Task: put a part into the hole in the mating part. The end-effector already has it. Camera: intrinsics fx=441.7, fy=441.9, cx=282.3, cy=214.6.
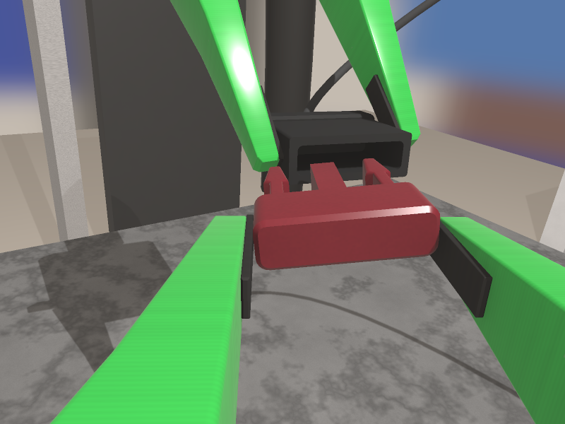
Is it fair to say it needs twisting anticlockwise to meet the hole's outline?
No
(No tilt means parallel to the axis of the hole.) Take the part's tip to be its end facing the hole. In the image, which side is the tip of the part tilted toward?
Right
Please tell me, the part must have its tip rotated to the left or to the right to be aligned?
To the left.
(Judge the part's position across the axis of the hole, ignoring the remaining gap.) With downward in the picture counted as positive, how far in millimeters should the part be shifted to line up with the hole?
-3 mm
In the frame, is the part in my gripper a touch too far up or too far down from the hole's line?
down
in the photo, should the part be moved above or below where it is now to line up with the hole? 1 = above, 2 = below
1
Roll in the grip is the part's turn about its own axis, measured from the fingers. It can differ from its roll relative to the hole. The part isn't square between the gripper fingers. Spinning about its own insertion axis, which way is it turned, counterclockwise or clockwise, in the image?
counterclockwise
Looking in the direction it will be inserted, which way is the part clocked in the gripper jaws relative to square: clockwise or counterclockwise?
Counterclockwise
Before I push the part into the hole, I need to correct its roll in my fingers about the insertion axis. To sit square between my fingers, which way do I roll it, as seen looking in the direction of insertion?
Clockwise
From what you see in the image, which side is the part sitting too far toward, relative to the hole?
The left
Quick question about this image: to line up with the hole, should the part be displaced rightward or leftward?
It should be displaced rightward.
